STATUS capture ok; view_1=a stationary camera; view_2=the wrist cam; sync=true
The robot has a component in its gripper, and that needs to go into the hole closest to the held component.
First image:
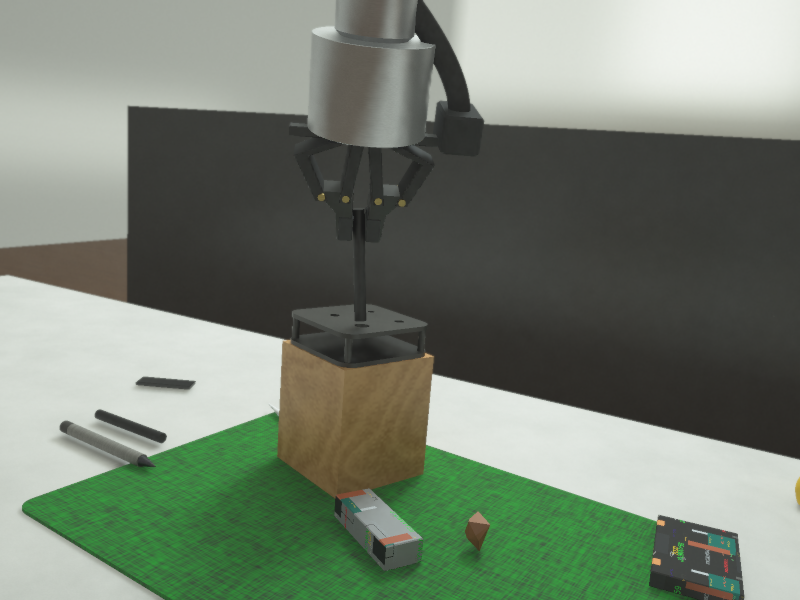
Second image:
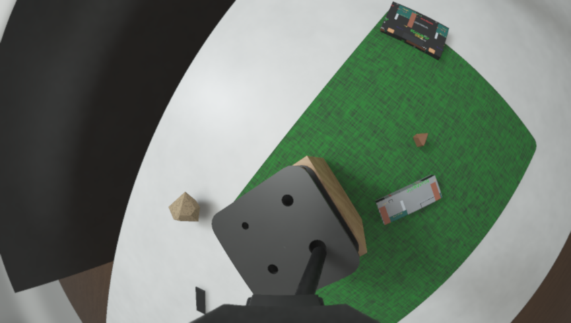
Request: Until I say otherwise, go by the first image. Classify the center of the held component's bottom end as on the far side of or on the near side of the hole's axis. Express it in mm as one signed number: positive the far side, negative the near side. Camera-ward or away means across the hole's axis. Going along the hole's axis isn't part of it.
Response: -1.9
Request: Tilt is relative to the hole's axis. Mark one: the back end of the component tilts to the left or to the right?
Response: left
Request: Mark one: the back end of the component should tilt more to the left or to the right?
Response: right
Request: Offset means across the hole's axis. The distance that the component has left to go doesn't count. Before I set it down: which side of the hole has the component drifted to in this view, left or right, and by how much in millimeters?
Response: Left, 1.3 millimeters
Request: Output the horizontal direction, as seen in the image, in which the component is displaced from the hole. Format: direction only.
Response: left
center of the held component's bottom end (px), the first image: (360, 320)
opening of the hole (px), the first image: (361, 325)
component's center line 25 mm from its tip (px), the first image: (359, 283)
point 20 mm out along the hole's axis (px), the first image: (363, 296)
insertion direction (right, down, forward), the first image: [-0.08, 0.98, 0.20]
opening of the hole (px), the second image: (317, 247)
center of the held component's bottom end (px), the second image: (319, 253)
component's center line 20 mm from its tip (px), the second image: (313, 271)
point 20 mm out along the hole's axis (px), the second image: (311, 262)
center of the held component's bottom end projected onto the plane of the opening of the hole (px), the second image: (320, 250)
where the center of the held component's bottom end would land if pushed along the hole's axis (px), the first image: (359, 326)
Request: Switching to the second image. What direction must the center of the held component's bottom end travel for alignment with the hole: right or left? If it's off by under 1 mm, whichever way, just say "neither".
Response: left
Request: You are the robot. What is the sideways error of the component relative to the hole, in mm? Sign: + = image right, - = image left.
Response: +2.1 mm
